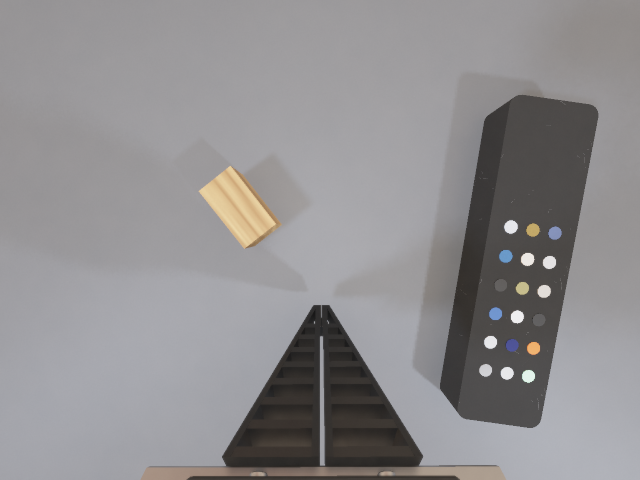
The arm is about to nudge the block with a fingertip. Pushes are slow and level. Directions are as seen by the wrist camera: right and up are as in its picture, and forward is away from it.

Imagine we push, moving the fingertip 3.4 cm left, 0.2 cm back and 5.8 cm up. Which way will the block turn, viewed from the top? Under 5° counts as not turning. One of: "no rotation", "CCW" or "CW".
CCW
